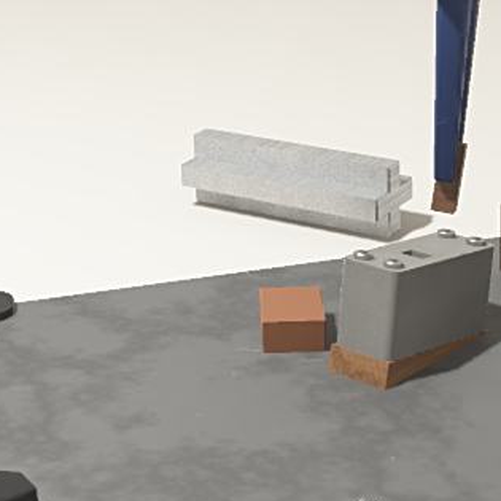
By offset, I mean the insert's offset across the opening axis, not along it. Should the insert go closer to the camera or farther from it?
Farther
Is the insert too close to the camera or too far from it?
Too close
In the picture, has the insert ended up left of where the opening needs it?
No
